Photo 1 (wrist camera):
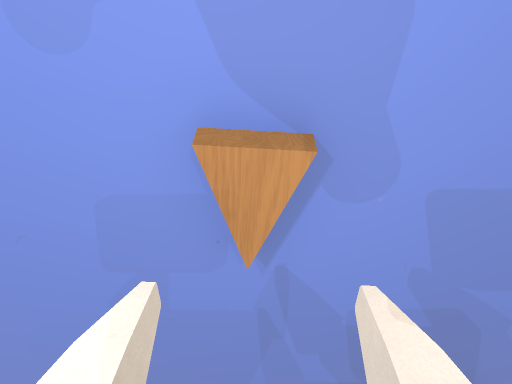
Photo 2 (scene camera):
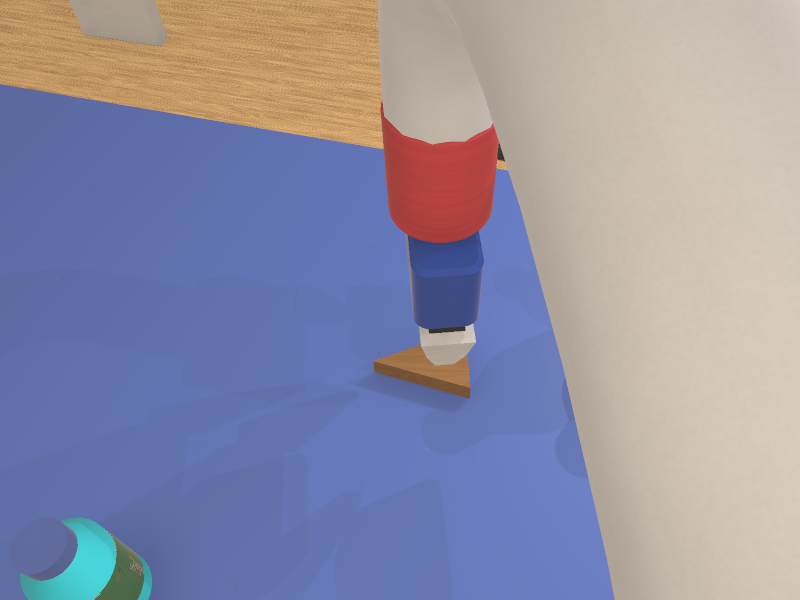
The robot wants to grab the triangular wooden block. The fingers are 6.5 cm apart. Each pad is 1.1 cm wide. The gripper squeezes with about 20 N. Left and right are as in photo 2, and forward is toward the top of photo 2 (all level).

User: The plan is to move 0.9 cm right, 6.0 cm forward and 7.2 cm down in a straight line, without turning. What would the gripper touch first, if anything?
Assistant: The triangular wooden block
